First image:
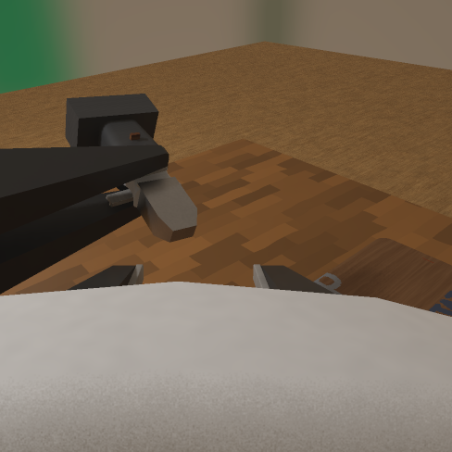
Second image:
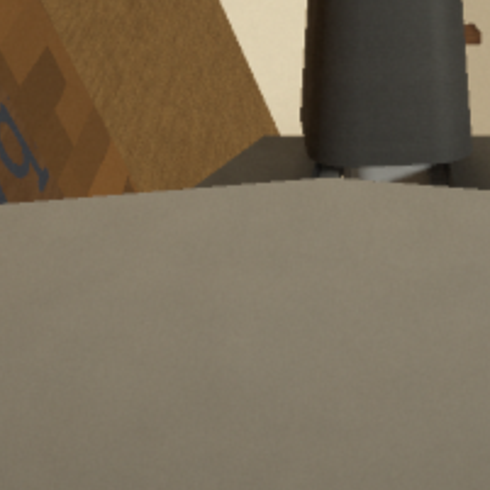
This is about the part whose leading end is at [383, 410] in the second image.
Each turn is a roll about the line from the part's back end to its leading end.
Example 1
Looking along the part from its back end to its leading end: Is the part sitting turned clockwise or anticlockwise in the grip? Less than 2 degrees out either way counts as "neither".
Anticlockwise
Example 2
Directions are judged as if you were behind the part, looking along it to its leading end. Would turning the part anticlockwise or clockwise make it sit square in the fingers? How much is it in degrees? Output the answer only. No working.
Clockwise, 8 degrees
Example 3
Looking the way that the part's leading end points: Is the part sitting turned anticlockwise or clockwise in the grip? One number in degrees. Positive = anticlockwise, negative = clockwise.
8
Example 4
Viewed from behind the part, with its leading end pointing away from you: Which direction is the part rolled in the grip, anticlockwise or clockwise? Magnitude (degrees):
Anticlockwise, 8 degrees
